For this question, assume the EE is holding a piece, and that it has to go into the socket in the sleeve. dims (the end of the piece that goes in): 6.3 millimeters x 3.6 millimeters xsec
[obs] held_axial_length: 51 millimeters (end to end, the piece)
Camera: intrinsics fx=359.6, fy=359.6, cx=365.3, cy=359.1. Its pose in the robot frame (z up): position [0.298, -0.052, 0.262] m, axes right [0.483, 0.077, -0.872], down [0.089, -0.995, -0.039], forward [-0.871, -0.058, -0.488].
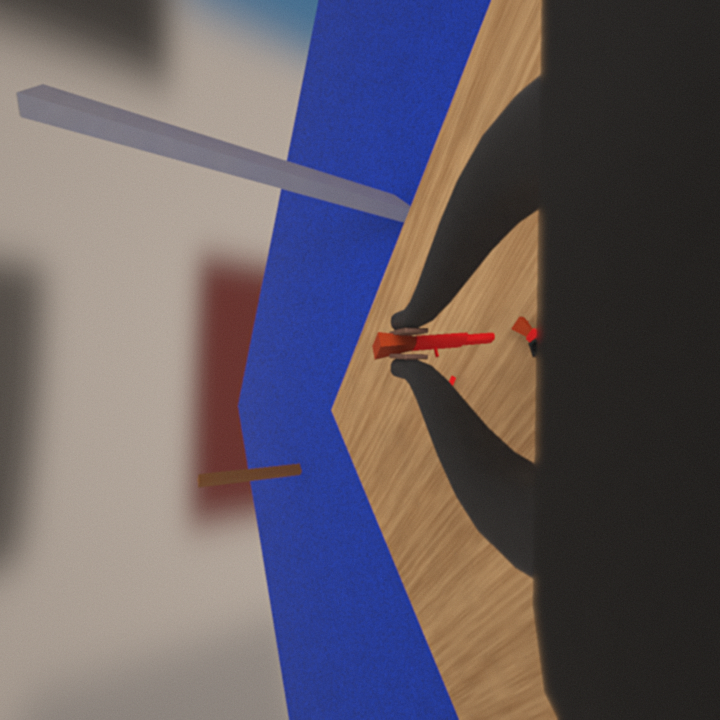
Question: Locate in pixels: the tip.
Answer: x=491, y=337
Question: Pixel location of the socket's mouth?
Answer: x=536, y=346
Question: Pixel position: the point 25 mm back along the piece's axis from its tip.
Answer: x=437, y=341
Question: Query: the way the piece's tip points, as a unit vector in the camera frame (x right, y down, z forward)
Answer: [0.97, -0.08, 0.21]
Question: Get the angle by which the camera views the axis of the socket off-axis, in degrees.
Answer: 56°
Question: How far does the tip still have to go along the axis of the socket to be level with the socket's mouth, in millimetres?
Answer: 22.1 mm
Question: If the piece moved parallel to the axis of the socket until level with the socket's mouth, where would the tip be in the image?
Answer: x=538, y=334
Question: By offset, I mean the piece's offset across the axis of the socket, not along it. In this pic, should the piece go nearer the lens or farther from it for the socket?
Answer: Farther
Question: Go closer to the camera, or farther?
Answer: Farther.
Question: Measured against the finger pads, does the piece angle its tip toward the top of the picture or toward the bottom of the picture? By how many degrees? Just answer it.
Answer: Up, 5°
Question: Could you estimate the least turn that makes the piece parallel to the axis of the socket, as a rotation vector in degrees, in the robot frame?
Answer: [1, -3, 0]
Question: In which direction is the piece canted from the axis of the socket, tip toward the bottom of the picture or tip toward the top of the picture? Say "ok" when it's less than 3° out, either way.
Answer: ok
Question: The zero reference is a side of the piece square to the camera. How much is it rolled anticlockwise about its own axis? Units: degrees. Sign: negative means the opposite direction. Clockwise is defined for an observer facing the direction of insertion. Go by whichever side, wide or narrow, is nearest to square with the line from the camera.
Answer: 25
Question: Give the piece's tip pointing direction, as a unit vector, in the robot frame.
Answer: [0.28, 0.14, -0.95]
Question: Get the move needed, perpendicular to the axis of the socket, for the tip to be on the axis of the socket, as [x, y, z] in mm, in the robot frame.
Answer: [-1.3, -5.4, -1.3]
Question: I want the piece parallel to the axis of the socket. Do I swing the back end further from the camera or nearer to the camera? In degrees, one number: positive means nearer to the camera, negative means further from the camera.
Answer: -4
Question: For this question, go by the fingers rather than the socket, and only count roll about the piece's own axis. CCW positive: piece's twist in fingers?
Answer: +25°
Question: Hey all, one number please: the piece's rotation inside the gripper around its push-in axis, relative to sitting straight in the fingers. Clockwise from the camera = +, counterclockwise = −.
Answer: -25°
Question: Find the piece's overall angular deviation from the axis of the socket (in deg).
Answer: 4°
